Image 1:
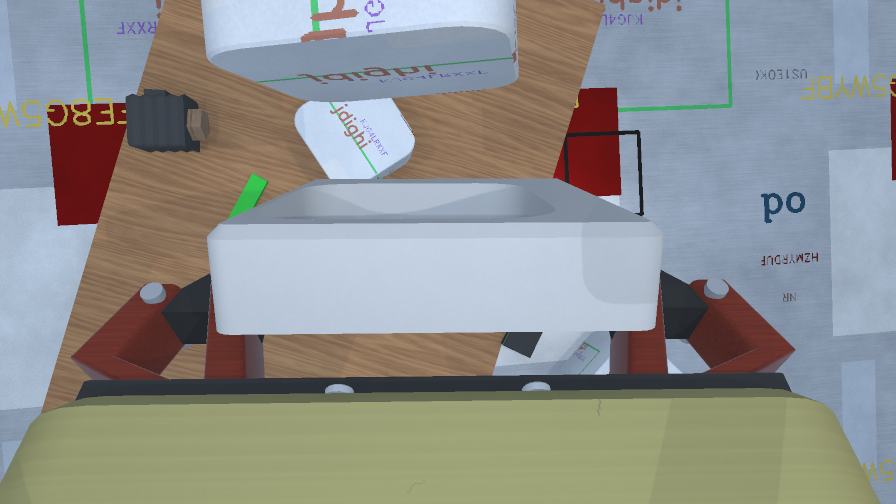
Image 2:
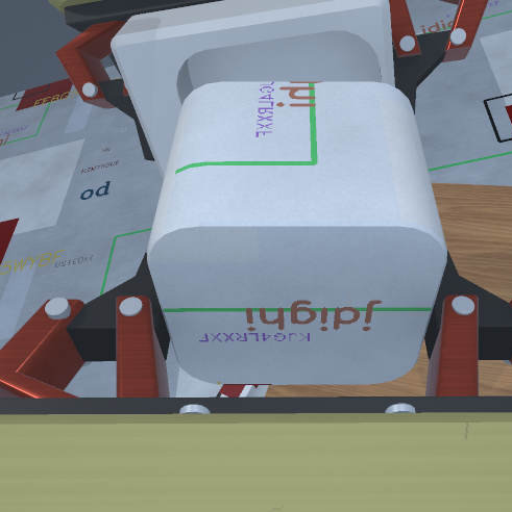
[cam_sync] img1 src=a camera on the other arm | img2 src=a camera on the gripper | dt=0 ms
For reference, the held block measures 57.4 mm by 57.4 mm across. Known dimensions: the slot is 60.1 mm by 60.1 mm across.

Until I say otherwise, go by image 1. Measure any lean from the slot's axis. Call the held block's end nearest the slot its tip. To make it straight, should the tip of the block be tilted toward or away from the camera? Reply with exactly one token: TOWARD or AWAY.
AWAY
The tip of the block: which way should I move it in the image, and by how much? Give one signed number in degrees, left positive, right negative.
2.3°
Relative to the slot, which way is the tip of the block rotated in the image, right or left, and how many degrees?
Right, 2.3 degrees
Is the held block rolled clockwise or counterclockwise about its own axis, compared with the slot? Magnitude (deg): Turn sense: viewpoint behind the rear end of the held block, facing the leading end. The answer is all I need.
clockwise, 10.1°
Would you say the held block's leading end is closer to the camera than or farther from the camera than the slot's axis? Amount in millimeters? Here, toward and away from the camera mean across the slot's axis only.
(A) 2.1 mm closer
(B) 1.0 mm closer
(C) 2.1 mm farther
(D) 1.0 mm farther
A
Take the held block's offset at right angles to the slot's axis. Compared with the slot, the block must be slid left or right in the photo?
Right
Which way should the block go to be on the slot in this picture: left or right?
right
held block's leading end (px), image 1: (383, 73)
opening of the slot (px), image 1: (411, 197)
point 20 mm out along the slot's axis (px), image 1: (409, 108)
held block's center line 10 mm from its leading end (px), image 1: (380, 26)
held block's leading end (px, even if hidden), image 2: (297, 176)
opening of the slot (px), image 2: (287, 136)
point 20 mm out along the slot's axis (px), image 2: (281, 171)
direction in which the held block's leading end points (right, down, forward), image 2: [-0.01, -0.75, 0.66]
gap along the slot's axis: 27.3 mm
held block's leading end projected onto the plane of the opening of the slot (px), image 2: (303, 127)
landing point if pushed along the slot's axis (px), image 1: (387, 198)
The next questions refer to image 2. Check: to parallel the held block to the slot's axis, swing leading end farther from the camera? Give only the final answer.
yes
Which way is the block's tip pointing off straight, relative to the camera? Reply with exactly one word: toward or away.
toward
